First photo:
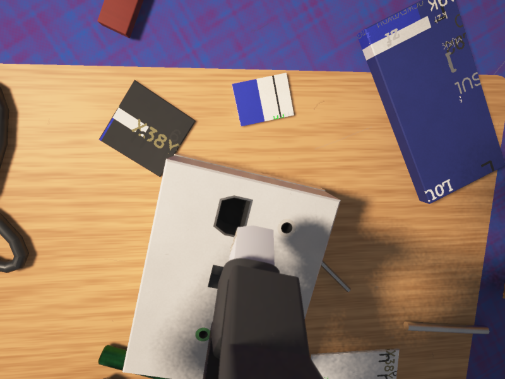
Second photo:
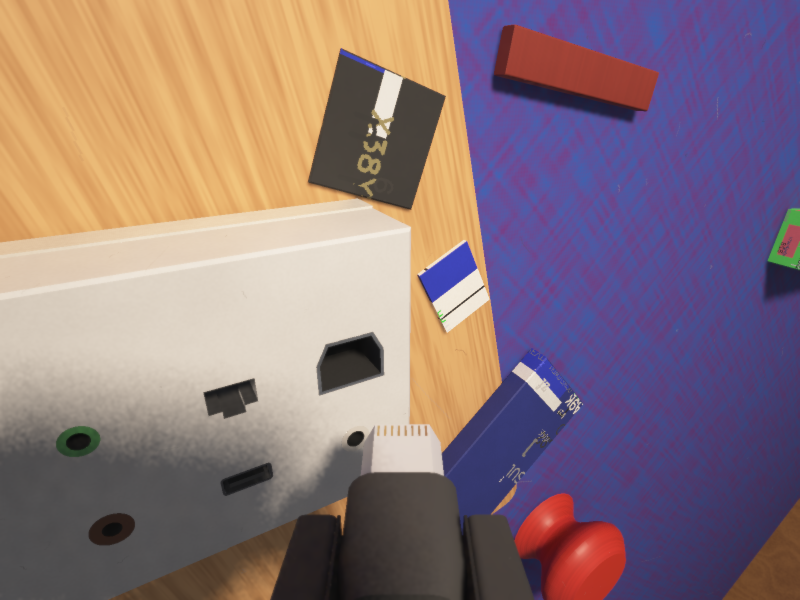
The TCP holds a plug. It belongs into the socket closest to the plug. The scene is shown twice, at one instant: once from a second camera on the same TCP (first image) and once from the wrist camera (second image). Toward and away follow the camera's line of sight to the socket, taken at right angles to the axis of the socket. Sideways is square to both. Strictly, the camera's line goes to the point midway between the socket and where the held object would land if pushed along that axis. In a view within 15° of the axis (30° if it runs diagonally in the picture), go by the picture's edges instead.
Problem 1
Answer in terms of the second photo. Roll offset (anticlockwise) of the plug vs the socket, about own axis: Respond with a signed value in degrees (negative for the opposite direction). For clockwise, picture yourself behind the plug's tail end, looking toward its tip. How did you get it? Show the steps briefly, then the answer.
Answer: Across its tip, its midline runs from (364, 445) to (440, 445)
Matched to the socket, that would run from (364, 446) to (440, 445)
So it's rolled about 0°
Answer: 0

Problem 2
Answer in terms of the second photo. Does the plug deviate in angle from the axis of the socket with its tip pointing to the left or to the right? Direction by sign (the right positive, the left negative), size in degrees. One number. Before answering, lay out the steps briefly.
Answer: Tip at (402, 445)
30 mm back along its center line: (402, 566)
If it were straight, that would be at (481, 546)
The difference has a component of 73.5 px to the left
At about 5.74 px/mm, that's 73.5 / 5.74 = 12.8 mm
Its tail end leans asin(12.8 / 30) = 25° that way, so its tip points to the right
Answer: 25

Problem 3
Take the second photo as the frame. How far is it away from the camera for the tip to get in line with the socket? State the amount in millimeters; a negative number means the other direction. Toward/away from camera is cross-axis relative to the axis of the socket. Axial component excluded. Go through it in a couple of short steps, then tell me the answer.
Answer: The second photo: tip at (402, 445), socket at (351, 362)
The first photo: tip at (250, 241), socket at (232, 216)
Let g be the gap along the axis, d the offset away from the second photo's camera, and s the offset to the right in the second photo
s ≈ -3.3 mm
In the second photo it looks 22.9 mm out along the axis: 0.62 g + 0.78 d + 0.02 s = 22.9
In the first photo it looks 6.1 mm across the axis (right is positive): 0.98 d - 0.18 s = 6.1
Solving: g = 30.0 mm, d = 5.6 mm
Answer: -5.6

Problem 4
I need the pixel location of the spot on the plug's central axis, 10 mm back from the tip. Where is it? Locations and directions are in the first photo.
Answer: (249, 262)

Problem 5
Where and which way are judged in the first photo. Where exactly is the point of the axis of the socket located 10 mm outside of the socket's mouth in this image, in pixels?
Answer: (233, 222)

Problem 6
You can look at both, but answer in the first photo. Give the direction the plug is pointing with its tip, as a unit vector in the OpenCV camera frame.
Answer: [0.03, -0.62, 0.78]

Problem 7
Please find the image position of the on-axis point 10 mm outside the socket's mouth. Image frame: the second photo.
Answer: (366, 380)

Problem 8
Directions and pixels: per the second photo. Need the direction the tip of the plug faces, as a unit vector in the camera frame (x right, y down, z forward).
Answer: [0.00, -0.42, 0.91]

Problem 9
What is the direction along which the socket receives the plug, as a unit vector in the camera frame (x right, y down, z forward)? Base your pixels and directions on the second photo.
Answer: [-0.49, -0.37, 0.79]

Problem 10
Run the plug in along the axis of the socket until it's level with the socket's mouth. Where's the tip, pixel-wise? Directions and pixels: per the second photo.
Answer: (351, 381)

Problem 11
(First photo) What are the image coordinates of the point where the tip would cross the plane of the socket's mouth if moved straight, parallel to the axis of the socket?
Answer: (245, 219)

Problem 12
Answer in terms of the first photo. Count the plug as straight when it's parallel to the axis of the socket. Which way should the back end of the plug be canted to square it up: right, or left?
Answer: It should be canted right.

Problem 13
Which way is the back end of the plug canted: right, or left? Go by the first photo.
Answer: It's canted left.

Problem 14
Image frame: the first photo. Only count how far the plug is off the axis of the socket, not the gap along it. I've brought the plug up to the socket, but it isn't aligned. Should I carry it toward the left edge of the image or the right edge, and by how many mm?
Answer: The left edge, 5.9 mm

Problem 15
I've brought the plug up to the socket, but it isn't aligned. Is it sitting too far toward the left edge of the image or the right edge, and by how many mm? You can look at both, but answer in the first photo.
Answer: The right edge, 5.9 mm
